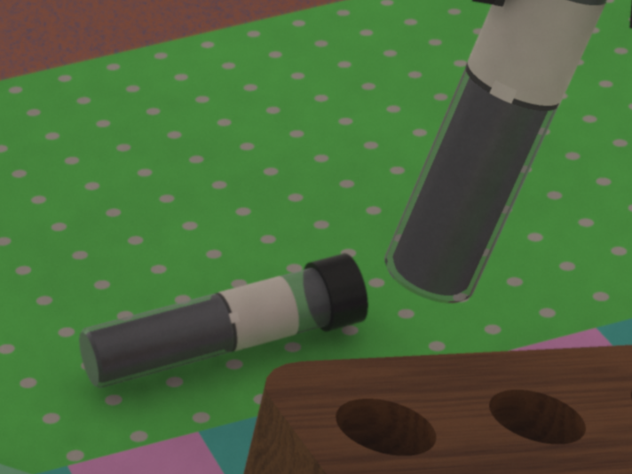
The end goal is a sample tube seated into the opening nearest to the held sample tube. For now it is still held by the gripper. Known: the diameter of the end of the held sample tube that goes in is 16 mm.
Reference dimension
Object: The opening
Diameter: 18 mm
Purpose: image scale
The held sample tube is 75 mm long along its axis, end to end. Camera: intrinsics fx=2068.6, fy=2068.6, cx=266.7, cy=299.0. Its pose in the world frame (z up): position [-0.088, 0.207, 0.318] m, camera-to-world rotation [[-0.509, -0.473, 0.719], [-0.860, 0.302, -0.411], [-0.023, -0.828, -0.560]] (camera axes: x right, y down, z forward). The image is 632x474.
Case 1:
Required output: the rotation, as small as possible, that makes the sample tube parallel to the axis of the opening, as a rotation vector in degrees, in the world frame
[-6, 5, 1]

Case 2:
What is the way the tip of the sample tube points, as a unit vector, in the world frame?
[0.11, 0.34, -0.93]

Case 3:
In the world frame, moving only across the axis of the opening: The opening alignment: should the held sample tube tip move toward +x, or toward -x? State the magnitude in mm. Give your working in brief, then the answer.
Move to the right ≈ 0.0 mm, along [-0.67, -0.72, -0.20]
Move further from the camera ≈ 0.2 mm, along [0.74, -0.65, -0.14]
x: 0.0 × -0.67 + 0.2 × 0.74 = 0.1 mm
Answer: 0.1 mm +x

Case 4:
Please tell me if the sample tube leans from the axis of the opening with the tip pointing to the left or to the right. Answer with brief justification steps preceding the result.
Tip at [427, 278]
50 mm back along its center line: [544, 13]
If it were straight, that would be at [503, 1]
The difference has a component of 42.3 px to the right
At about 6.43 px/mm, that's 42.3 / 6.43 = 6.6 mm
Its tail end leans asin(6.6 / 50) = 8° that way, so its tip points to the left
Answer: left

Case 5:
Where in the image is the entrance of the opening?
[386, 426]

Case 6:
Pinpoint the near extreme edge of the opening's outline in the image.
[378, 452]

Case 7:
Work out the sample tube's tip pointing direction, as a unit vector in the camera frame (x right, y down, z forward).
[-0.33, 0.82, 0.46]

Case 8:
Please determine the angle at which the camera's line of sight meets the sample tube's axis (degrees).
65

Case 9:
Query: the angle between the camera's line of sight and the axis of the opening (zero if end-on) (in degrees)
60

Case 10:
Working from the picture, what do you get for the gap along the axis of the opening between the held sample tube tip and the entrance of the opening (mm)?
29.8

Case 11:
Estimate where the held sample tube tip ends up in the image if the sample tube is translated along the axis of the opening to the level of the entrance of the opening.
[386, 427]
